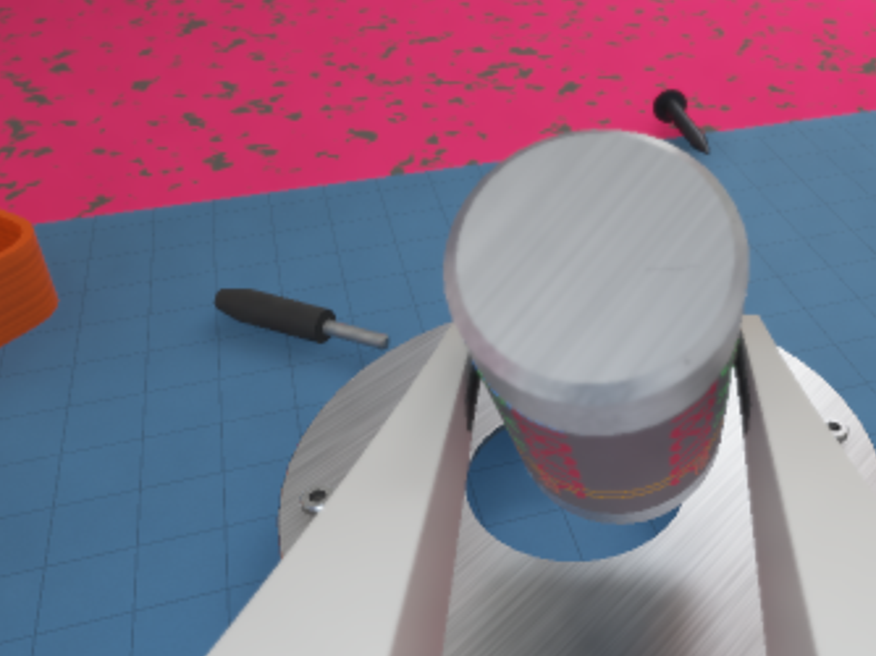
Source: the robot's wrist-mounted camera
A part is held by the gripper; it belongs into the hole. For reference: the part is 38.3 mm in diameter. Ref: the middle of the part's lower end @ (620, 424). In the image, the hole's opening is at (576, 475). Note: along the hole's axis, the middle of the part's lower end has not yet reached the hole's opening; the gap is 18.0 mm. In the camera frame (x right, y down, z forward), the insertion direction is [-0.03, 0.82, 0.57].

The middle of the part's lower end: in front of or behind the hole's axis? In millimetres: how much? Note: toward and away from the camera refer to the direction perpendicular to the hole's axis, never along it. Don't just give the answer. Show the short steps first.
Leading end at (620, 424), hole at (576, 475)
Gap along the axis ≈ 18.0 mm
Pushed straight in, it lands at (618, 492)
Its miss has a component of 17.3 px toward the viewer
Scale that way ≈ 3.61 px/mm
Offset = 17.3 / 3.61 = 4.8 mm
So: 4.8 mm in front
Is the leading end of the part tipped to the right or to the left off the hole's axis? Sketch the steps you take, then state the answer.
Leading end at (620, 424)
50 mm back along its center line: (605, 321)
If it were straight, that would be at (625, 188)
The difference has a component of 21.2 px to the left
At about 6.6 px/mm, that's 21.2 / 6.6 = 3.2 mm
Its tail end leans asin(3.2 / 50) = 4° that way, so its leading end points to the right
So: Right
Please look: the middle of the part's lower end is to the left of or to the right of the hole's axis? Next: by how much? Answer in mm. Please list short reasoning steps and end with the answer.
Leading end at (620, 424), hole at (576, 475)
Gap along the axis ≈ 18.0 mm
Pushed straight in, it lands at (618, 492)
Its miss has a component of 41.8 px to the right
Scale that way ≈ 5.03 px/mm
Offset = 41.8 / 5.03 = 8.3 mm
So: 8.3 mm right
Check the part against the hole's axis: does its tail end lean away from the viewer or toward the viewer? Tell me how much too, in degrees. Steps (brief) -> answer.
If it were straight, the part would be seen about 48° from end-on
It's seen about 17° from end-on
Its tail end leans 48 - 17 = 31° toward the viewer, so its leading end points away from the viewer
So: 31 degrees toward
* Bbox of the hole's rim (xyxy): [465, 403, 687, 561]
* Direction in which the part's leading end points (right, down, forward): [0.03, 0.41, 0.91]
